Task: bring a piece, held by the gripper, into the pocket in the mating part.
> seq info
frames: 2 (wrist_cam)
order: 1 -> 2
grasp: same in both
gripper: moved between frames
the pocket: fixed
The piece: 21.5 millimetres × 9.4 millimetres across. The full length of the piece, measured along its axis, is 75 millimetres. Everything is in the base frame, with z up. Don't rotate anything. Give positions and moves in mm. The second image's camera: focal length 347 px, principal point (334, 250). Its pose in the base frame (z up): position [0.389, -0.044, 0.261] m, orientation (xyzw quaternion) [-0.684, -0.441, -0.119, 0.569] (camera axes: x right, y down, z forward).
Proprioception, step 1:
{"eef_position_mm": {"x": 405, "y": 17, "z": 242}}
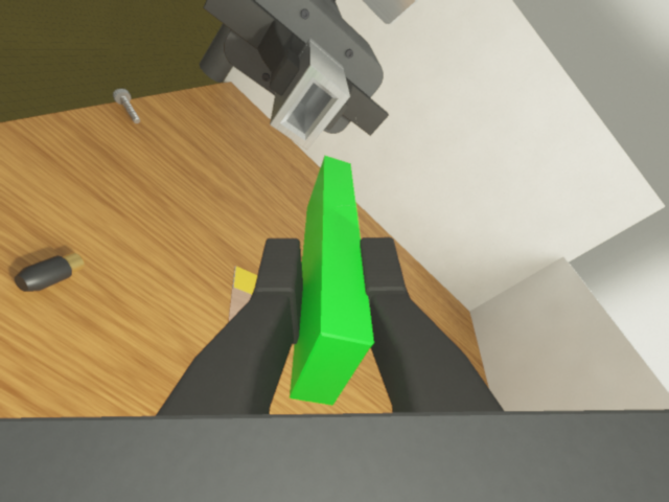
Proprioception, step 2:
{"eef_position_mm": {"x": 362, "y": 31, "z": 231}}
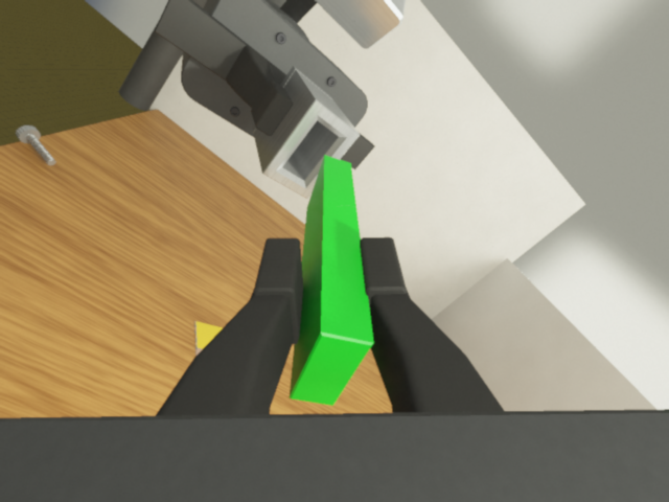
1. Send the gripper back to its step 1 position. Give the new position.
{"x": 405, "y": 17, "z": 242}

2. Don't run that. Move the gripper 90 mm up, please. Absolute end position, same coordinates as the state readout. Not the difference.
{"x": 362, "y": 31, "z": 321}
